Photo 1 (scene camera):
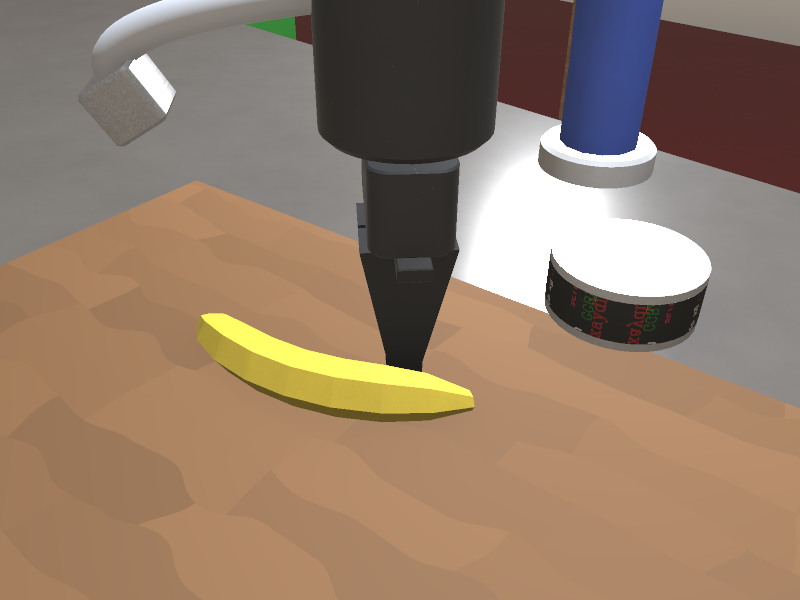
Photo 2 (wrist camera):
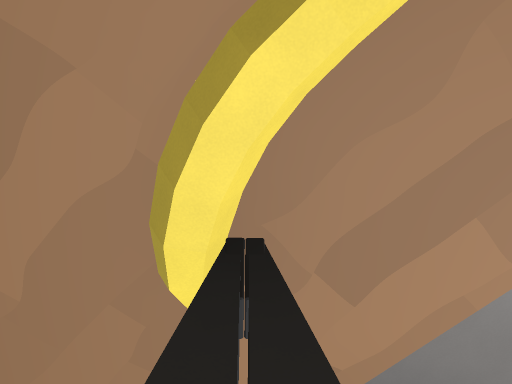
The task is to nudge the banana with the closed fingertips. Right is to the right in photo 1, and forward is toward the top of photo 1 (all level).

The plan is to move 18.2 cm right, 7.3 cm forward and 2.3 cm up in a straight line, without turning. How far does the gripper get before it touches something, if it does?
About 9.1 cm
